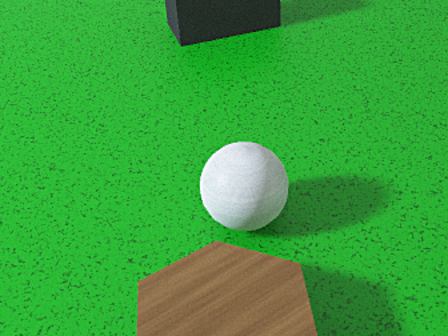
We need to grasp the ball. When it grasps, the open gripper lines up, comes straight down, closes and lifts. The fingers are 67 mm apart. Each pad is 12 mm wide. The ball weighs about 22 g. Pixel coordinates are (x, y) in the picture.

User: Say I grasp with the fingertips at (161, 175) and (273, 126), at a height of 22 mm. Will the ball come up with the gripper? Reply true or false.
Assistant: false
